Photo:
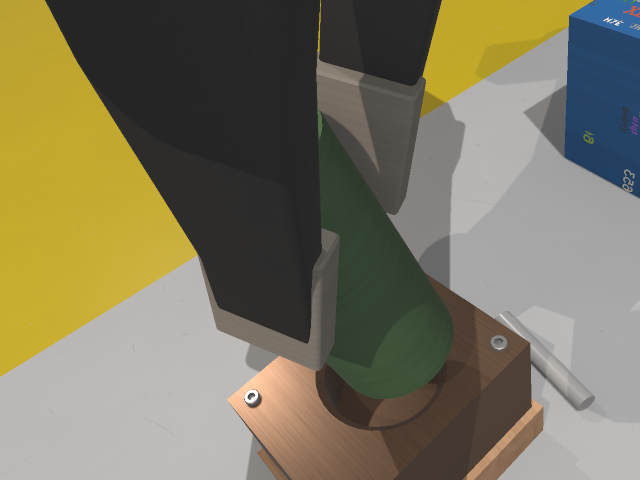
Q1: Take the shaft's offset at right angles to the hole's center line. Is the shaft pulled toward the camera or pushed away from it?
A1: pulled
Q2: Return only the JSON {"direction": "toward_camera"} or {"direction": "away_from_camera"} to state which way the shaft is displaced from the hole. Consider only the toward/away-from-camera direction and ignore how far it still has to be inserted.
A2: {"direction": "toward_camera"}
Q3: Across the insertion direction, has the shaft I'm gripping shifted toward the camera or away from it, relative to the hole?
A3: It has shifted toward the camera.
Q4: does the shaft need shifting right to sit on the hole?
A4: no
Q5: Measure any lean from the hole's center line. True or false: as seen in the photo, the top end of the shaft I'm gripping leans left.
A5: True
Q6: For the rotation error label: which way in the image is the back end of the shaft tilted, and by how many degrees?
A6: Left, 13°
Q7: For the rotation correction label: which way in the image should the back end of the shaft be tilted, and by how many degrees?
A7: Right, 13°
